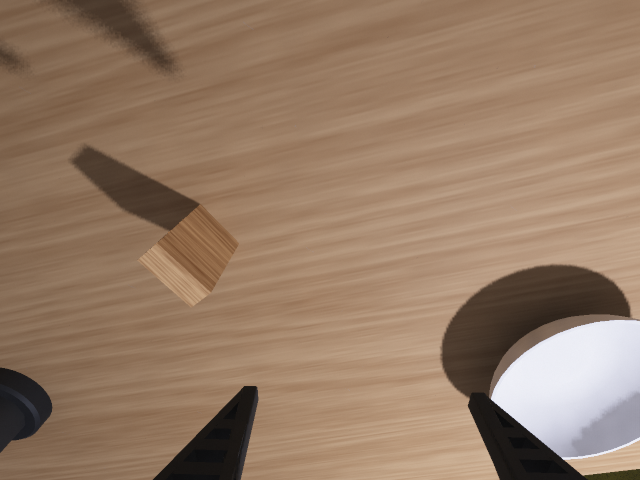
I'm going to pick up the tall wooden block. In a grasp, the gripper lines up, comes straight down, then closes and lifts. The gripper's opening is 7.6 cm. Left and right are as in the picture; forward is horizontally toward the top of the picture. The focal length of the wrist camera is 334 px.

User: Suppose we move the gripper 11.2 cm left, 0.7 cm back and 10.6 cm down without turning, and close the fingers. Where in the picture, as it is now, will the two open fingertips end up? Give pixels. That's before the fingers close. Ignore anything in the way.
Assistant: [122, 265] and [235, 268]

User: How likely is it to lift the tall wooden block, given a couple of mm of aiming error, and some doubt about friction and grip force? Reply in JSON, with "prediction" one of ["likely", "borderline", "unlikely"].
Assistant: {"prediction": "likely"}

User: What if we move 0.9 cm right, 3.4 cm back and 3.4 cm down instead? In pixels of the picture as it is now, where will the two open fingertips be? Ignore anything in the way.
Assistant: [294, 387] and [447, 391]

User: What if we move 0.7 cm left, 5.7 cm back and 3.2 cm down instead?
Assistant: [265, 420] and [411, 424]
